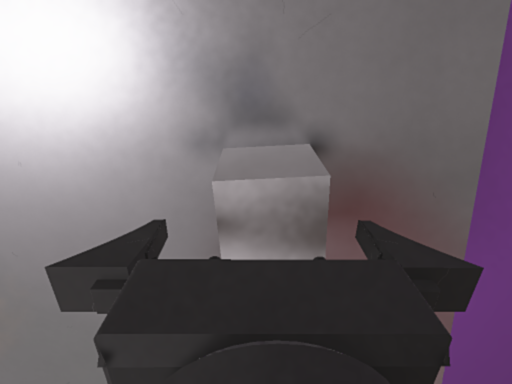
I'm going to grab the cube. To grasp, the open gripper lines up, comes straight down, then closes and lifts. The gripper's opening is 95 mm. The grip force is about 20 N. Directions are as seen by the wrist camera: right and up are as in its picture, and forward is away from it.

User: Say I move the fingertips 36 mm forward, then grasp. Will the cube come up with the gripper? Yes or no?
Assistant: Yes

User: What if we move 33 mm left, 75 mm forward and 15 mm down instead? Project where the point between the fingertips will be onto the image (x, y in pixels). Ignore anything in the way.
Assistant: (217, 235)

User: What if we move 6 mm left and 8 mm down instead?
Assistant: (249, 245)

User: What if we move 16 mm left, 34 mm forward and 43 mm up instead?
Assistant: (234, 152)

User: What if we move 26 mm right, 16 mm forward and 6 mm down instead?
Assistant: (307, 236)
